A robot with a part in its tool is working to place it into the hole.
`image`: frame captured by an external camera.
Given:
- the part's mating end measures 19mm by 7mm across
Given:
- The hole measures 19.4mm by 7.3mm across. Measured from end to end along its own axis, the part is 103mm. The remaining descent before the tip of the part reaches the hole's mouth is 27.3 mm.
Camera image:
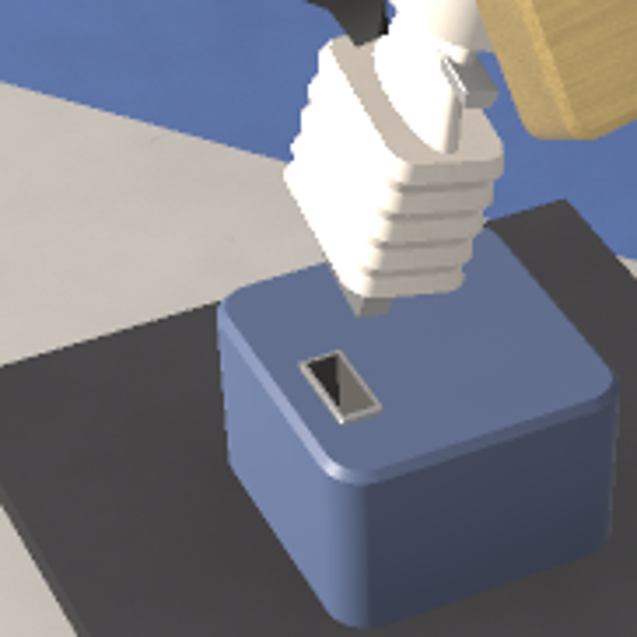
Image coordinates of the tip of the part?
[354, 286]
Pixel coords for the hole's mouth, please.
[340, 384]
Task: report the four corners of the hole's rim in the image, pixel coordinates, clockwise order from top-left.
[307, 363], [337, 354], [375, 405], [344, 414]
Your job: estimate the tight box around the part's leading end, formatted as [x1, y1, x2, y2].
[323, 255, 385, 317]
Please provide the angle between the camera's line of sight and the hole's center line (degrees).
51.4°
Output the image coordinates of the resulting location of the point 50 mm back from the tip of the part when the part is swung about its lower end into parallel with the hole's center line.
[346, 70]
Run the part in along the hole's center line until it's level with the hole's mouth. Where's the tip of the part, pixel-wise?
[357, 390]
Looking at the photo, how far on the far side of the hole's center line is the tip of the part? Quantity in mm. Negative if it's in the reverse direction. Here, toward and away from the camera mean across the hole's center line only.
-2.2
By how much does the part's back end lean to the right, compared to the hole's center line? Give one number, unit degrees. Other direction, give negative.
16.1
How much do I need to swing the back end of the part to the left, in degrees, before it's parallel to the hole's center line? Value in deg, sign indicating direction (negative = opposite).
16.1
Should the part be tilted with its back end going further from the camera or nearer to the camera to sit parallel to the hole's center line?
further
